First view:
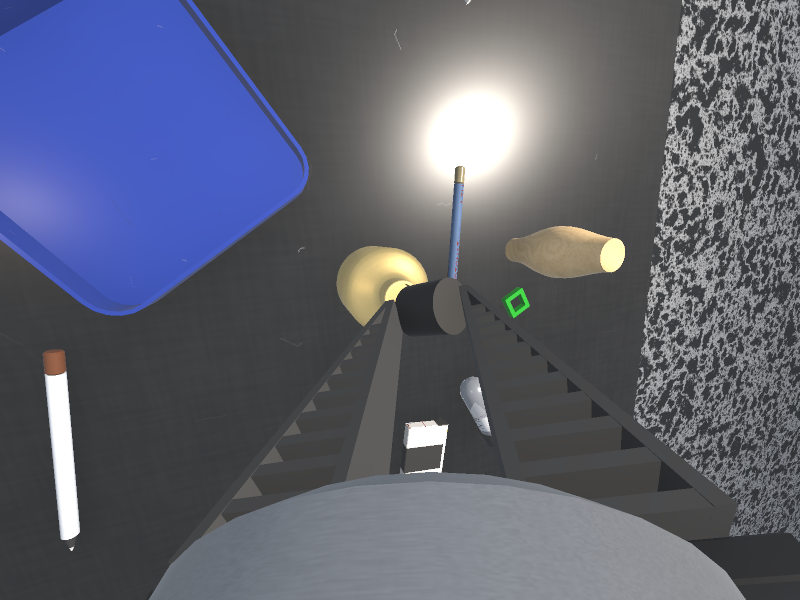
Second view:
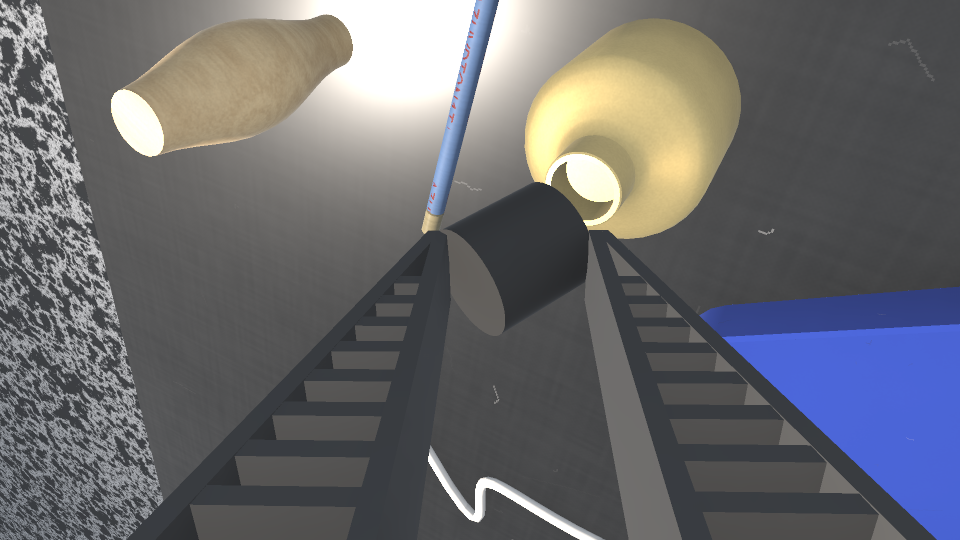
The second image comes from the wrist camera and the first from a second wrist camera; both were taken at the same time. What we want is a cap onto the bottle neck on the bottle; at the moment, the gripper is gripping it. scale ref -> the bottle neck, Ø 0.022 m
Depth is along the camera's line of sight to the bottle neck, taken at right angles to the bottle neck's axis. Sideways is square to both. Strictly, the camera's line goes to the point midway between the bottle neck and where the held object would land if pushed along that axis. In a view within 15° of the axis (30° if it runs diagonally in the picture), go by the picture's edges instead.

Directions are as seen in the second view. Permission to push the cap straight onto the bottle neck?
No. Swing the cap's rear end 19° right and 22° towards the camera, pivoting on its leading end. Move the cap 1.9 mm left and 2.7 mm away from the camera. Then guide it straight on.
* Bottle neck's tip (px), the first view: [402, 298]
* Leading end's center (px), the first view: [413, 311]
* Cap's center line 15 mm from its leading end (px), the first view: [434, 308]
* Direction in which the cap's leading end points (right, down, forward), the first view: [-0.69, 0.09, 0.72]
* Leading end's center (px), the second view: [556, 233]
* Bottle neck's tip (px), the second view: [581, 190]
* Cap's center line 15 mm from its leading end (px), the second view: [507, 261]
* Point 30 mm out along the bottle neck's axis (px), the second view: [538, 243]
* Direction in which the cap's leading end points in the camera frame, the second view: [0.80, -0.45, 0.39]
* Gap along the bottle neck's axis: 26.0 mm
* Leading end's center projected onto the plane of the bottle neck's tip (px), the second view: [593, 188]
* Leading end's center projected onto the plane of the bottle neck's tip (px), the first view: [398, 302]

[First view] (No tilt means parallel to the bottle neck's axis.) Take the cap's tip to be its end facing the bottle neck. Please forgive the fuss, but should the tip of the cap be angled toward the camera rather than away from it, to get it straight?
No

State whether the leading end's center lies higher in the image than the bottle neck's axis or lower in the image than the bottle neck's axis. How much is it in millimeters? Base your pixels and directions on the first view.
3.1 mm lower
